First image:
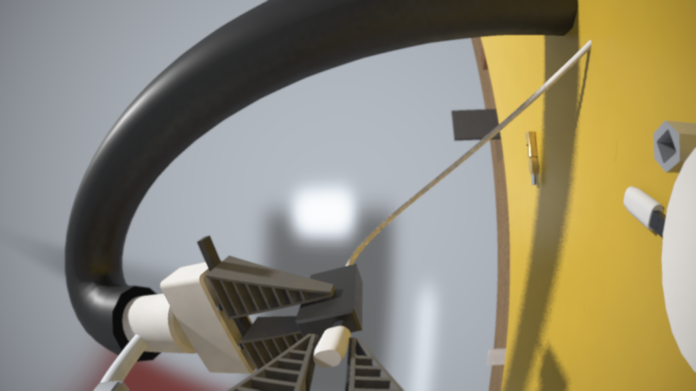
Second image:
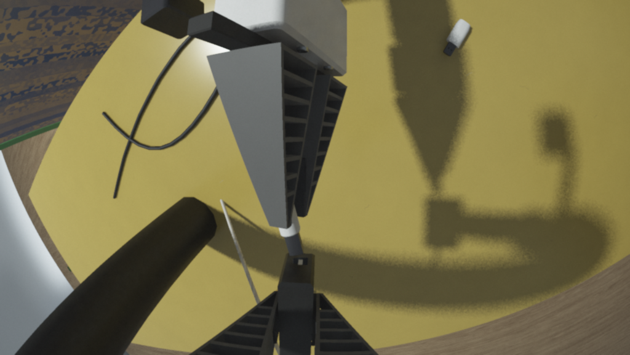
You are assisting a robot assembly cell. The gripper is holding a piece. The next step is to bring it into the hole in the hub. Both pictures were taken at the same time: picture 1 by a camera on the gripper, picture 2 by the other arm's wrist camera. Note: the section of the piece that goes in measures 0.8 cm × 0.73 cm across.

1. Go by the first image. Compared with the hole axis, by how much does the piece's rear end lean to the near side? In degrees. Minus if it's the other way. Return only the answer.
+14

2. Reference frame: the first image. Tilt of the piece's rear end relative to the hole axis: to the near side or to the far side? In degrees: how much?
Near side, 14 deg

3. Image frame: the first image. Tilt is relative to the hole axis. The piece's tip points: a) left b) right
b

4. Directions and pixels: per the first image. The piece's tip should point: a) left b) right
a

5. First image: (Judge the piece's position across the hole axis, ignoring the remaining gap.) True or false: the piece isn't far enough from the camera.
True

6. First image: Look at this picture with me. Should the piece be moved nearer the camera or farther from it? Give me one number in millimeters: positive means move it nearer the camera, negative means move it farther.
-3 mm

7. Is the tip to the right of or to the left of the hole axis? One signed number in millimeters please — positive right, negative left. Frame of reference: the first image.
+1
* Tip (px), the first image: [340, 327]
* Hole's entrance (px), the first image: [339, 326]
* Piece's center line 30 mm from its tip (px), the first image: [330, 350]
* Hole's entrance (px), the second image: [300, 260]
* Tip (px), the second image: [296, 252]
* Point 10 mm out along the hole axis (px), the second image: [300, 243]
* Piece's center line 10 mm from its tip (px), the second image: [291, 235]
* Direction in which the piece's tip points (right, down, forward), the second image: [0.24, 0.96, 0.16]
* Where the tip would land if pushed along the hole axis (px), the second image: [296, 259]
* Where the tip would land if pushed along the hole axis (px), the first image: [341, 322]
